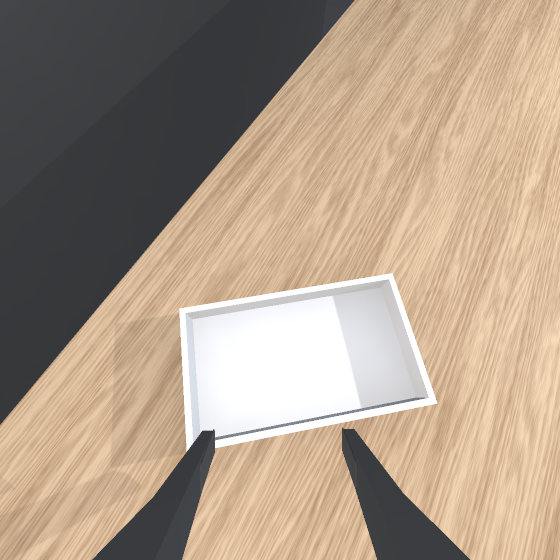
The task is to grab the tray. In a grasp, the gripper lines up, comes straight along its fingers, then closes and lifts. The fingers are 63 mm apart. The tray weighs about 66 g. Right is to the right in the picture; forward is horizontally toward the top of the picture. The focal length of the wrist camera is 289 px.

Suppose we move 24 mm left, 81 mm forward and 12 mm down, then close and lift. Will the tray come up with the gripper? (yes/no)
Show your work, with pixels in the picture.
Open fingertips: (191, 293) and (290, 292)
Their height above the table: 38 mm
Way in: clear.
Between the pads: nothing. They close 17 mm short of it.
Answer: no

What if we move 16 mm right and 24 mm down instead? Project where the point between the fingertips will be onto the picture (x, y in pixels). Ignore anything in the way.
(306, 433)
